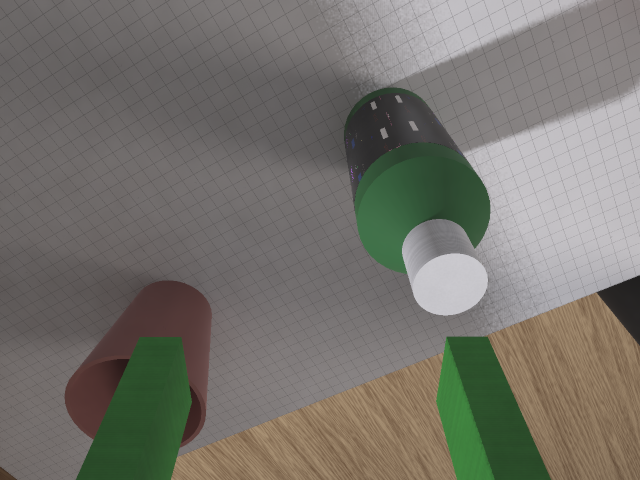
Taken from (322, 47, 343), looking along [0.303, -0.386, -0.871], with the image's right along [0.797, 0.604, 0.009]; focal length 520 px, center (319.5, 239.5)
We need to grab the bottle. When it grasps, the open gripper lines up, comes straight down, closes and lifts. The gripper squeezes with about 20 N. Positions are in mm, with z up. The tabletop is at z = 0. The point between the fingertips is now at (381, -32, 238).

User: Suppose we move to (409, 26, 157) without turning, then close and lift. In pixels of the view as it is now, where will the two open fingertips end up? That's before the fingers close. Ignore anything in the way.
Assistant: (374, 157) and (554, 158)

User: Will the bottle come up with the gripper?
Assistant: No

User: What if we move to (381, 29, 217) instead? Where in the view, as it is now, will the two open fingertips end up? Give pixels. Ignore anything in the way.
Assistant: (322, 171) and (585, 171)

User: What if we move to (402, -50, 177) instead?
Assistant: (243, 311) and (414, 311)

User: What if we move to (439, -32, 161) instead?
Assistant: (343, 303) and (501, 303)

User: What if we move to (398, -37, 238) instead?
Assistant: (230, 406) and (471, 405)
